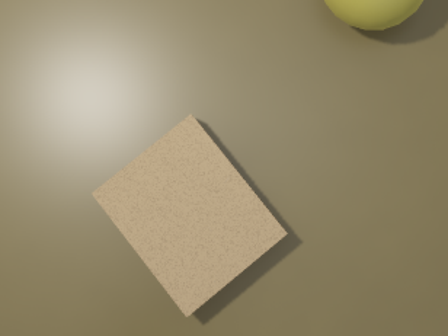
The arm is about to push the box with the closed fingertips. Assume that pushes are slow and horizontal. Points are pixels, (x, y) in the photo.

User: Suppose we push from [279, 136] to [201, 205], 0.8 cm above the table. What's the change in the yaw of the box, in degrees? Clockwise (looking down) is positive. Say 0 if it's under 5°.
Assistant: 0
